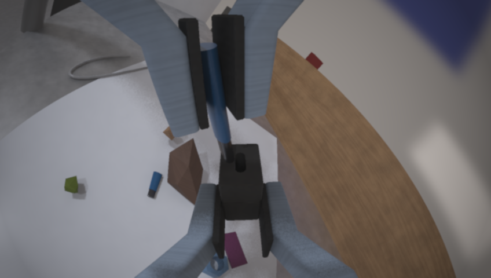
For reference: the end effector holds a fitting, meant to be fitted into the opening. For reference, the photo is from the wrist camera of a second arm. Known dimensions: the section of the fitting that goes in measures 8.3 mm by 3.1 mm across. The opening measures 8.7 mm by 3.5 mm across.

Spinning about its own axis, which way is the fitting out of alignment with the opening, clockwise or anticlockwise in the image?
It's out anticlockwise.
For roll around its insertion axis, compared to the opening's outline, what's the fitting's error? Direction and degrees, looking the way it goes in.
Counterclockwise 22°
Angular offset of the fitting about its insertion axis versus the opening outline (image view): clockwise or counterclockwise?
counterclockwise
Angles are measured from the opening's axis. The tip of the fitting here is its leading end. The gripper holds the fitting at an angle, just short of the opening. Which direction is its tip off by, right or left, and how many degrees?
Right, 6 degrees
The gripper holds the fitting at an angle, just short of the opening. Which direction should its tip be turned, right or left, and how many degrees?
Left, 6 degrees
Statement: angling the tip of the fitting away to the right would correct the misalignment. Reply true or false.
false
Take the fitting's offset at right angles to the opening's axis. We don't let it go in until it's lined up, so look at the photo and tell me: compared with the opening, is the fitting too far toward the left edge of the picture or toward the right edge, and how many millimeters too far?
Toward the left edge, 4.0 mm
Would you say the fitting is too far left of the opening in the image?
Yes
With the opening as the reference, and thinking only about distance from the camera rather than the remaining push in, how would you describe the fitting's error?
Further from the camera than the target
